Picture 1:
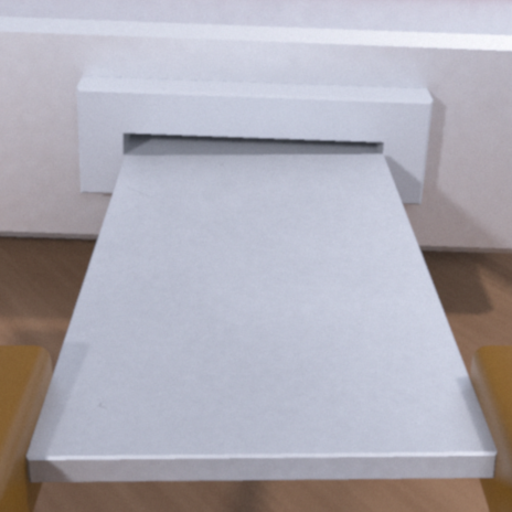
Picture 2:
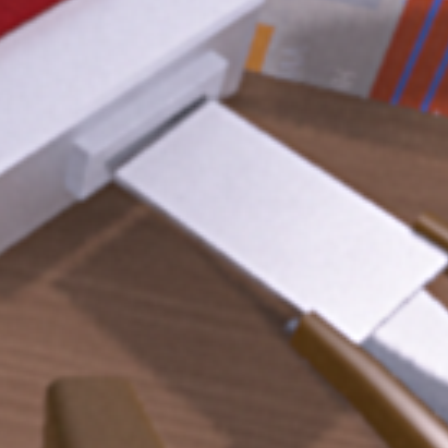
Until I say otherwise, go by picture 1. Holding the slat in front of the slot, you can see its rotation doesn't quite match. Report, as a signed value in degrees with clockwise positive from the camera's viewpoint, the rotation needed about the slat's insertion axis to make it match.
+2 degrees
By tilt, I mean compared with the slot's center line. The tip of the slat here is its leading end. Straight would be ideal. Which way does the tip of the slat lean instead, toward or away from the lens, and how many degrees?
Away from the lens, 2°
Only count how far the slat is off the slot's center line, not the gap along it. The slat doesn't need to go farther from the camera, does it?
No, it doesn't.
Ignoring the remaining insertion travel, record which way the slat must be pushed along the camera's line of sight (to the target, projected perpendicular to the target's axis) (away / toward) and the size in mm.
Toward, 1.1 mm
